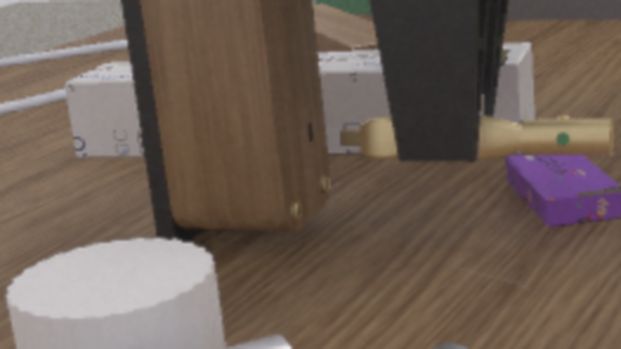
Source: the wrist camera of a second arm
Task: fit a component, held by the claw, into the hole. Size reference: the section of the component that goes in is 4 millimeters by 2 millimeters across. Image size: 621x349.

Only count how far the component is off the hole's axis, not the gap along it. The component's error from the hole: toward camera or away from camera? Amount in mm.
Away from camera, 4 mm.
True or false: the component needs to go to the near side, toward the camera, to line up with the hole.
True
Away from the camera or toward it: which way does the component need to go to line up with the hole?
toward
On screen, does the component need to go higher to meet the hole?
Yes
